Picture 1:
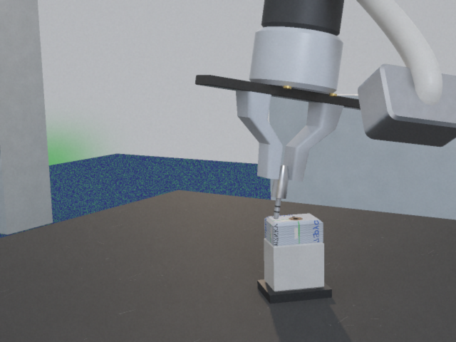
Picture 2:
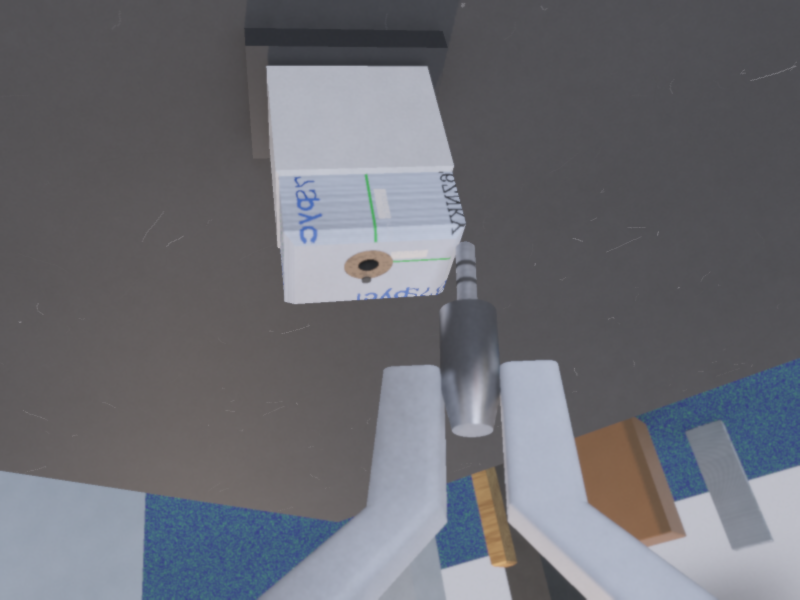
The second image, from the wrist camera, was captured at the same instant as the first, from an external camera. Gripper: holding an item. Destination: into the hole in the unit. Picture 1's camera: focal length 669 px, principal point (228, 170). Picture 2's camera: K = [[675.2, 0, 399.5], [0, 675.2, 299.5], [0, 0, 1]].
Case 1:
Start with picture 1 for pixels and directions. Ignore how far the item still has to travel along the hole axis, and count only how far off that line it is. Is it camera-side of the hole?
Yes.
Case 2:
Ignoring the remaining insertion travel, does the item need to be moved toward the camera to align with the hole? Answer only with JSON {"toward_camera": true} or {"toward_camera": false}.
{"toward_camera": false}
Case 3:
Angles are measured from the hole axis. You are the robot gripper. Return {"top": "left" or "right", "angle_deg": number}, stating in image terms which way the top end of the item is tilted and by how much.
{"top": "right", "angle_deg": 8}
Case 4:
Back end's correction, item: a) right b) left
b
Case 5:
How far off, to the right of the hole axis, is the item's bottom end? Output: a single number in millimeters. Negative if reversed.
-13.0
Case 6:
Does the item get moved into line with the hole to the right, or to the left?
right
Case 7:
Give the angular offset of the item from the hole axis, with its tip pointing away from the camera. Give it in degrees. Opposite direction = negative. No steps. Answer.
-5
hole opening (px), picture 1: (295, 218)
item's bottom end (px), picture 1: (275, 218)
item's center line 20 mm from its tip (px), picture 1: (279, 188)
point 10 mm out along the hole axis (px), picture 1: (295, 204)
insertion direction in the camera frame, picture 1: [0.03, 0.99, 0.16]
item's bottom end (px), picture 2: (464, 245)
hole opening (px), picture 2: (368, 264)
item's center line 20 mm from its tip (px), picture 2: (469, 344)
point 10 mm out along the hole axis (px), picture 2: (375, 309)
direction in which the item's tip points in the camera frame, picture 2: [0.01, -0.87, 0.50]
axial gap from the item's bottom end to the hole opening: 3.3 mm
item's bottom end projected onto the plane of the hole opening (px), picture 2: (461, 231)
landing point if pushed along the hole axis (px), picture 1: (275, 223)
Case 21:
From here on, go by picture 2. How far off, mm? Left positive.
-18.3 mm
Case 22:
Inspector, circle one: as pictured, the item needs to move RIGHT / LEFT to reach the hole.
Left
